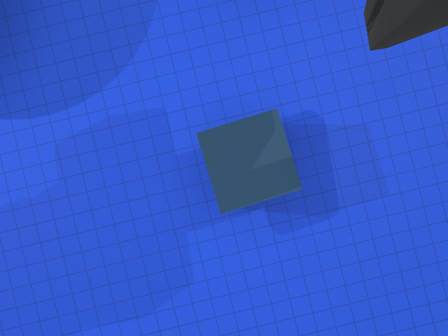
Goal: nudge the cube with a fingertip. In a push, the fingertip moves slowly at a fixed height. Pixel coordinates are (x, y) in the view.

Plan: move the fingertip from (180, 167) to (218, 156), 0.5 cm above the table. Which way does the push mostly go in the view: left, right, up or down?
right

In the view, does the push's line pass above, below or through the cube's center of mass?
Above it

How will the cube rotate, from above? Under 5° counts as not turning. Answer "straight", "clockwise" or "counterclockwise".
clockwise
